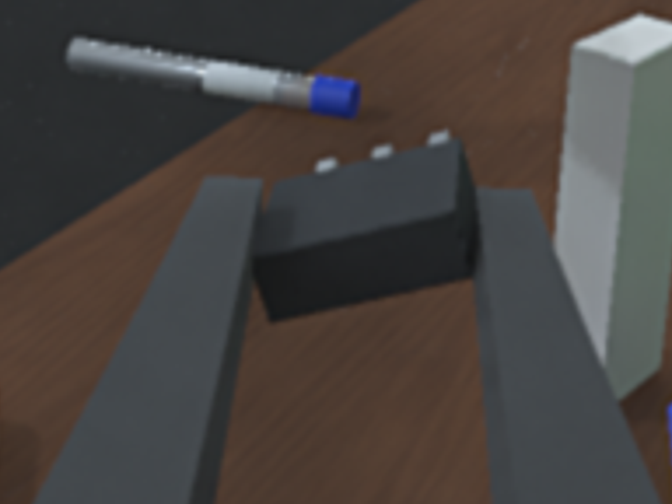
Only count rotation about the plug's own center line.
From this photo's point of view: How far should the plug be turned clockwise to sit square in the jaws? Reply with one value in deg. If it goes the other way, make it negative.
19

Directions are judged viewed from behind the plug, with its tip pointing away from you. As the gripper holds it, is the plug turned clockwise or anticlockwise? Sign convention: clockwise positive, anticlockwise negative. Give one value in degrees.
-19

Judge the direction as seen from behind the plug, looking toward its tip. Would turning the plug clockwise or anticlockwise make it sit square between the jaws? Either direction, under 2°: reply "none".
Clockwise

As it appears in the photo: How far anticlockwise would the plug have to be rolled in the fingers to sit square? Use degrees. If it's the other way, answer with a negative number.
-19
